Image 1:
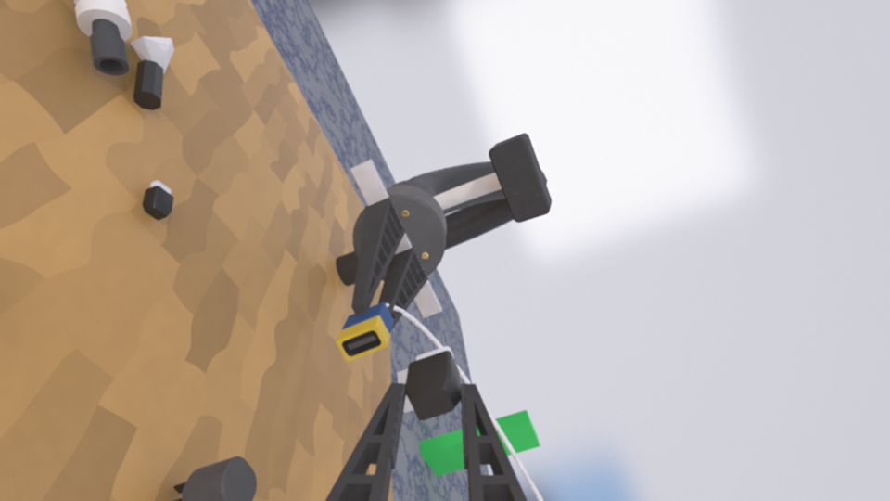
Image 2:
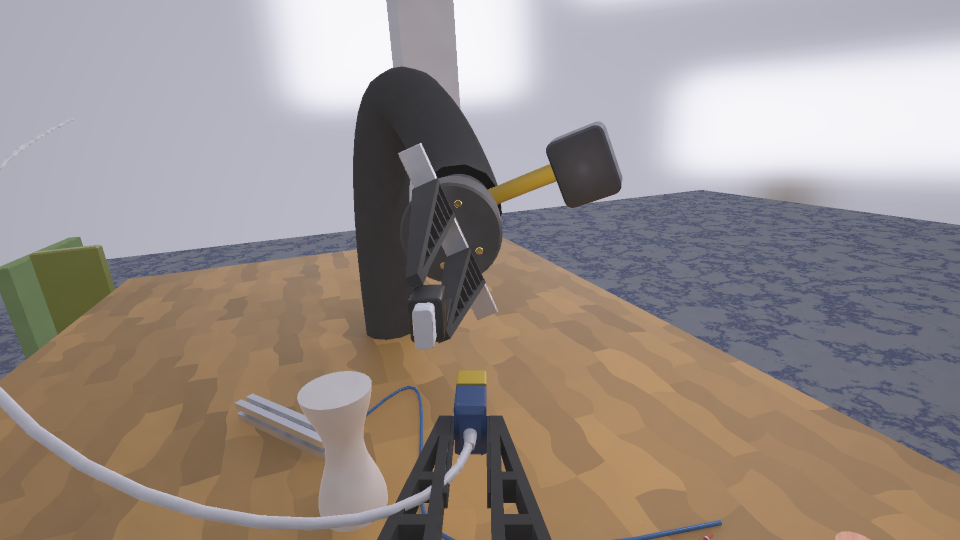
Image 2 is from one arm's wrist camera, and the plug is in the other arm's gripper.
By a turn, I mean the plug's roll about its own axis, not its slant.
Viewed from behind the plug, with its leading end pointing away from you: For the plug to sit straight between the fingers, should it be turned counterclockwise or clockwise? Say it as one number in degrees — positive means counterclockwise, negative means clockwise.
-21
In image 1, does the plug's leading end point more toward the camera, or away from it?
Away
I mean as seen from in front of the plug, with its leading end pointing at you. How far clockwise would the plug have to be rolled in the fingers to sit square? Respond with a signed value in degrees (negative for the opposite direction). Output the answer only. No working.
-21
